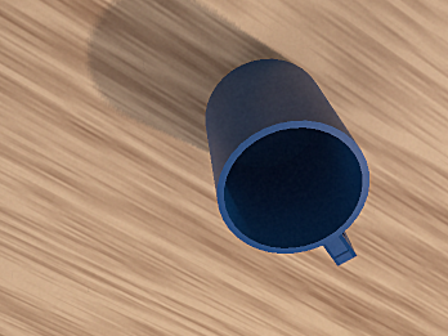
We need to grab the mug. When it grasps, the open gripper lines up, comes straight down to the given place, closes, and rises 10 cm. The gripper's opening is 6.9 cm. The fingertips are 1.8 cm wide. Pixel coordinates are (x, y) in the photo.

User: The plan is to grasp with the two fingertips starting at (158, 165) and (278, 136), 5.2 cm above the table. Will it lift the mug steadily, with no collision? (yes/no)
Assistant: yes
